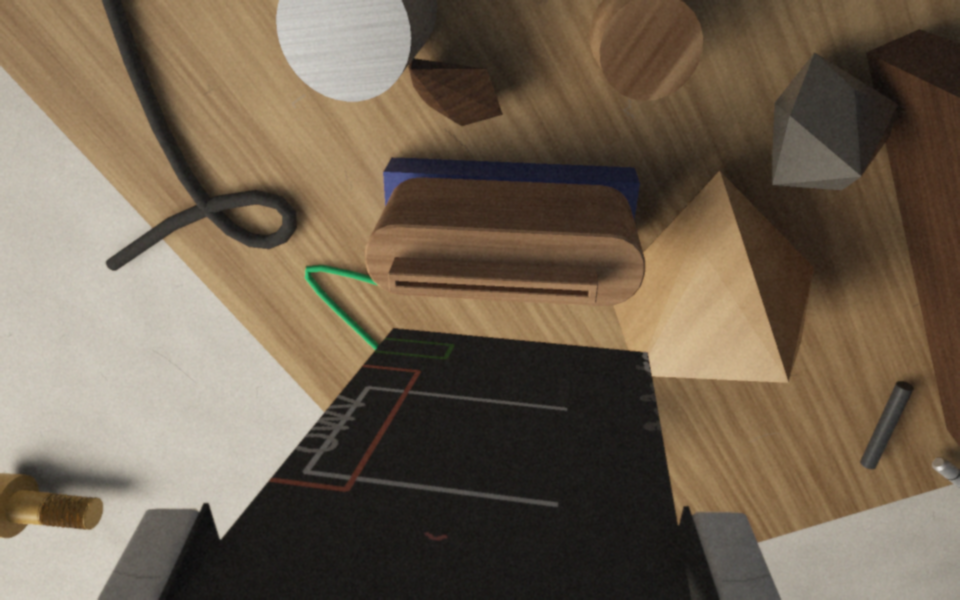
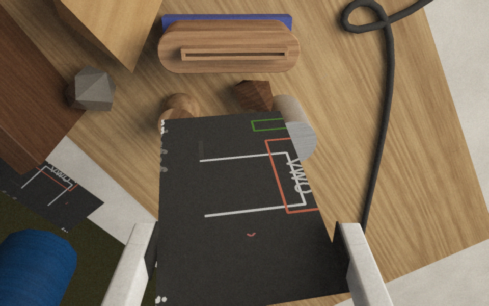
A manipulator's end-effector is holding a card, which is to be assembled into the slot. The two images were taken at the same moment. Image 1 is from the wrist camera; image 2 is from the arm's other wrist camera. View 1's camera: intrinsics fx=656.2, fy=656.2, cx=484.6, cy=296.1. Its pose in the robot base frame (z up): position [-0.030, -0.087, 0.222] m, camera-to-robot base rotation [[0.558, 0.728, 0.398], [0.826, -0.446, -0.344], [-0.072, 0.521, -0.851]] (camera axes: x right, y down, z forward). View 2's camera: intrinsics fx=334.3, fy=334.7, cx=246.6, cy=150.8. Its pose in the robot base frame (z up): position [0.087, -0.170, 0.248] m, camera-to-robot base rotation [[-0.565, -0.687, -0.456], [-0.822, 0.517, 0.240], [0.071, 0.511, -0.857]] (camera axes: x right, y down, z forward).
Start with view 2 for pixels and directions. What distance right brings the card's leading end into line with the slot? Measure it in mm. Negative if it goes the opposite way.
+8.8
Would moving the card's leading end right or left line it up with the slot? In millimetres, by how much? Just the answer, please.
Right, 8.8 mm
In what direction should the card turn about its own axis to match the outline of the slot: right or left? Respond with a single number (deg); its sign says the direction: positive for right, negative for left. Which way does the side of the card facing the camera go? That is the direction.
+1
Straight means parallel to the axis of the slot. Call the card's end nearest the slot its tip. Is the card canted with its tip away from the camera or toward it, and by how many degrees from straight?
Tip toward the camera, 13°
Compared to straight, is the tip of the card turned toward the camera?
Yes
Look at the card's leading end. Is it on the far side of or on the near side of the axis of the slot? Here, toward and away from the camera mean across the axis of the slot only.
Far side
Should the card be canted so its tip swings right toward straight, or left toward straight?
Right
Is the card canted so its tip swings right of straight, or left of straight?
Left
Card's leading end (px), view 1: (517, 341)
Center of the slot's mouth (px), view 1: (491, 288)
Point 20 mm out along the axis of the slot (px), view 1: (486, 328)
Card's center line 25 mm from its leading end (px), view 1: (500, 395)
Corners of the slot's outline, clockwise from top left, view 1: (398, 281), (587, 291), (586, 296), (398, 286)
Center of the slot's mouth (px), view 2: (235, 54)
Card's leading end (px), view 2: (222, 115)
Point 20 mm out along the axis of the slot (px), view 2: (236, 65)
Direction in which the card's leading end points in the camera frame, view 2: [-0.16, -0.68, 0.71]
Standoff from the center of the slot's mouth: 46.4 mm
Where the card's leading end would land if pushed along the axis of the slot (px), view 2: (221, 81)
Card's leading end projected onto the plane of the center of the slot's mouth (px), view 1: (522, 242)
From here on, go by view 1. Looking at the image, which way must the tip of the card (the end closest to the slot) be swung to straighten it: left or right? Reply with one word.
left
